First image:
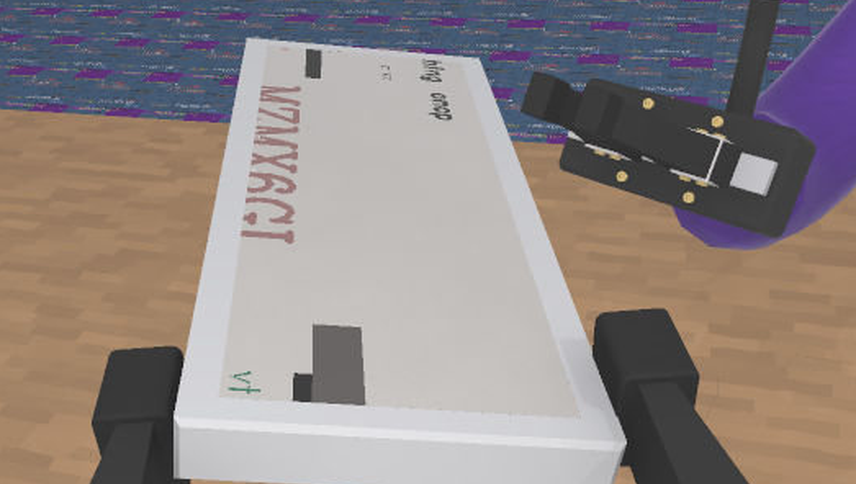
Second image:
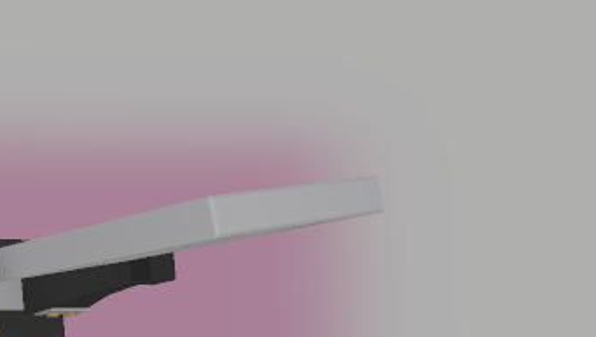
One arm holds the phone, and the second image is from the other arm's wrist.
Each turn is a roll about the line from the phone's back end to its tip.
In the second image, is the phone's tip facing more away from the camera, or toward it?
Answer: Toward
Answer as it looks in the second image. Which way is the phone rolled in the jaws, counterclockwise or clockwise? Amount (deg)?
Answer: 10 deg counterclockwise
